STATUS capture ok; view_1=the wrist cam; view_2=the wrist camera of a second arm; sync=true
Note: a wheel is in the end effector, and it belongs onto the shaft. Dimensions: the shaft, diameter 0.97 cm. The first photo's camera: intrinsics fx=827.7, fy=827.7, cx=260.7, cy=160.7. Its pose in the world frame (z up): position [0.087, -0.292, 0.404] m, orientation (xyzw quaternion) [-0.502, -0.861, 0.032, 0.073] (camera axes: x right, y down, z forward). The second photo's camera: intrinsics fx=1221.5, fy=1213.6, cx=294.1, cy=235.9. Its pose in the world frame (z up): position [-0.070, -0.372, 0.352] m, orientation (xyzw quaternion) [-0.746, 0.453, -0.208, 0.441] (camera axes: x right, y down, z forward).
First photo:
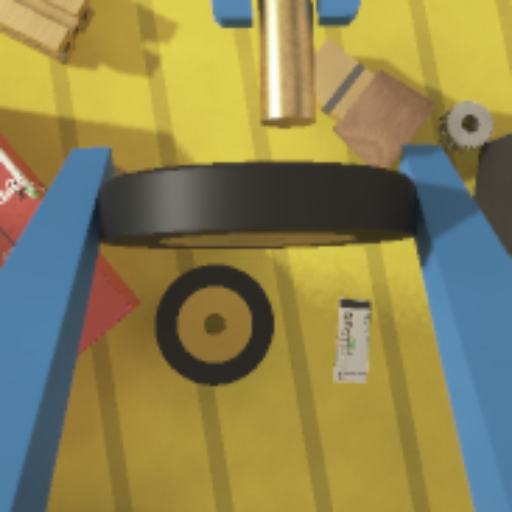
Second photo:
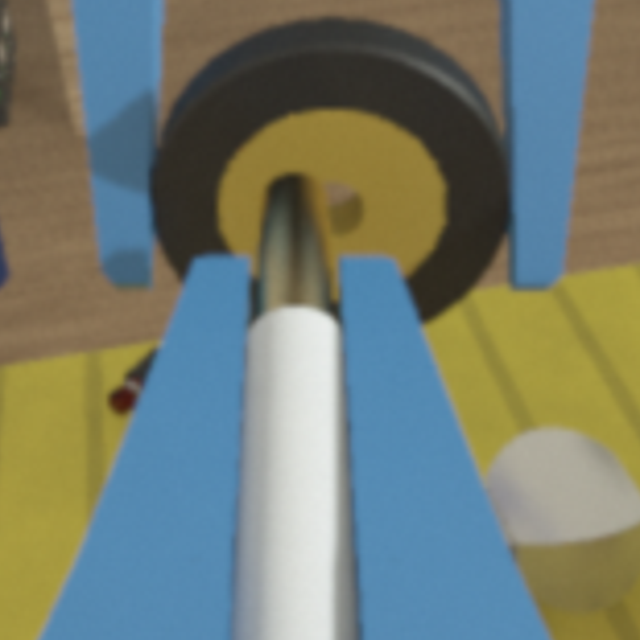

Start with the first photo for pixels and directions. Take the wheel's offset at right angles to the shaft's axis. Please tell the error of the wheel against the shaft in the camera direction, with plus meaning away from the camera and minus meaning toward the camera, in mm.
+7.8 mm
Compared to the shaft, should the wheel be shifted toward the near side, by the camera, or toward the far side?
Toward the near side, 7.8 mm.
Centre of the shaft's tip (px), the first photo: (288, 122)
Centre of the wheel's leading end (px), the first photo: (256, 185)
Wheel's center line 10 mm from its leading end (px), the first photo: (257, 240)
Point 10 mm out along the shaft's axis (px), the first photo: (289, 179)
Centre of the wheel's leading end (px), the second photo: (331, 210)
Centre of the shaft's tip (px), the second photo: (294, 200)
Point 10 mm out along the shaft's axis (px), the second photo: (294, 165)
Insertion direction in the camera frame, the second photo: [0.00, 0.55, -0.83]
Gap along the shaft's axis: 0.0097 m
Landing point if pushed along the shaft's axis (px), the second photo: (333, 246)
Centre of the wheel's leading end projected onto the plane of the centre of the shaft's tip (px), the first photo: (255, 132)
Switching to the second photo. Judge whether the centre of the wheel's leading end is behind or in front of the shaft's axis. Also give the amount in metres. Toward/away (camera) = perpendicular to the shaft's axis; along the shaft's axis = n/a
Behind, 0.0081 m
